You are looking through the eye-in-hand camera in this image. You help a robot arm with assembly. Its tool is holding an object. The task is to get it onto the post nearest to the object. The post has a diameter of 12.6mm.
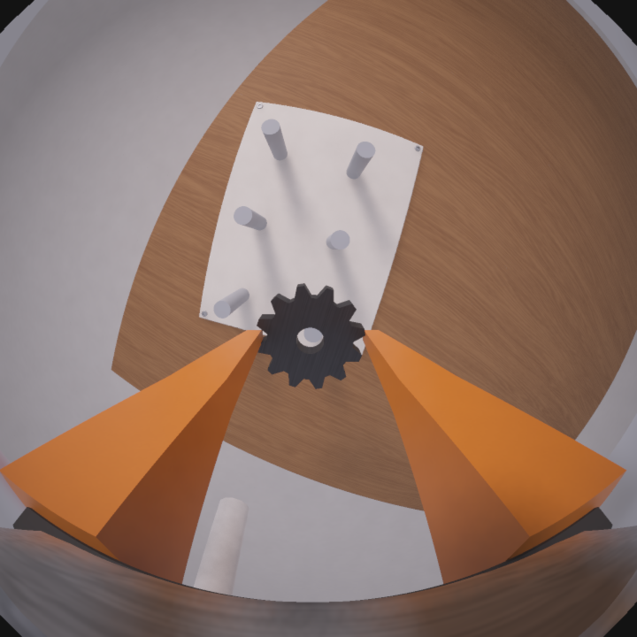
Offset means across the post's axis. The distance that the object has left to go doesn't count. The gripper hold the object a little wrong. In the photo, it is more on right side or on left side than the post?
Left side

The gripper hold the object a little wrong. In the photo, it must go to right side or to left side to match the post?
Right side

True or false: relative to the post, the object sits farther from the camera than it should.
False
